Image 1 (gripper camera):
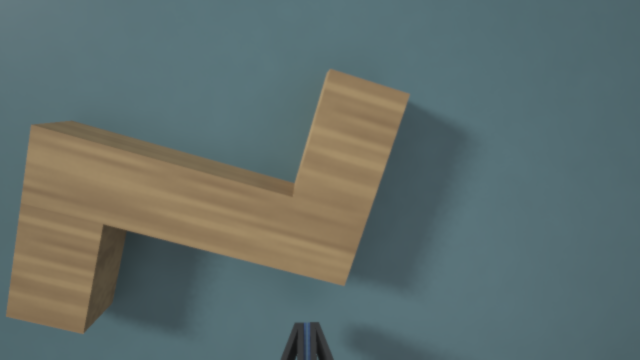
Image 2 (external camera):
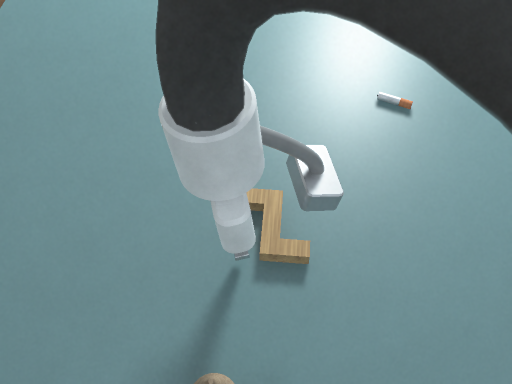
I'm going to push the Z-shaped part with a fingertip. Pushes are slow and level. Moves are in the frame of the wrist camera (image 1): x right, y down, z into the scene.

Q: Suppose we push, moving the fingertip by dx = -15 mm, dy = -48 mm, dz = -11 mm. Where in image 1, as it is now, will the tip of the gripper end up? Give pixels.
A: (245, 164)

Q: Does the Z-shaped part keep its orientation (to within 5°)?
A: No

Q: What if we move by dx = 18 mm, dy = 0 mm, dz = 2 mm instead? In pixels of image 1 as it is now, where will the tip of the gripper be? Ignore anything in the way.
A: (368, 330)

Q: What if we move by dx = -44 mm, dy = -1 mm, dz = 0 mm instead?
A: (151, 330)

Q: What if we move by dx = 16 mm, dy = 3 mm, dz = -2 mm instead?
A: (364, 346)
